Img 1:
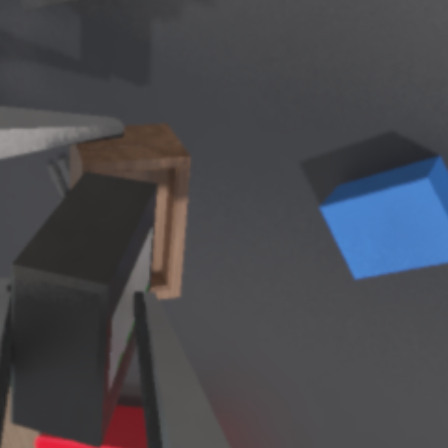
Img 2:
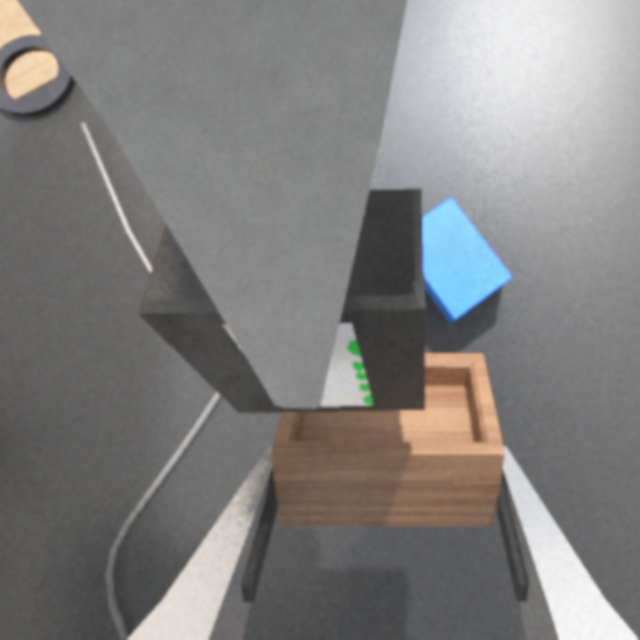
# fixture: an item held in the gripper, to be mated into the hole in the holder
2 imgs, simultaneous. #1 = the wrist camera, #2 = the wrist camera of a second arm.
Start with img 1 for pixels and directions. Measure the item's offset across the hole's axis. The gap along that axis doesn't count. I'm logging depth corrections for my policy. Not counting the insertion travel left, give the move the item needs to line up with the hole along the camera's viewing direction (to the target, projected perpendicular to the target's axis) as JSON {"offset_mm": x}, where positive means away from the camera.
{"offset_mm": 13.4}

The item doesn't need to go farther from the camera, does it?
Yes, it does.

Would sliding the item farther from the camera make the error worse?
No

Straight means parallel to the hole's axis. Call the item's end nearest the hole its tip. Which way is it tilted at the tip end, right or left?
right

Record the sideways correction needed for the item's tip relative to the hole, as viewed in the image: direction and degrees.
Left, 25°

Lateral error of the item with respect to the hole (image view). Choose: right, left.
Left

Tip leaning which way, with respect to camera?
Away from the camera.
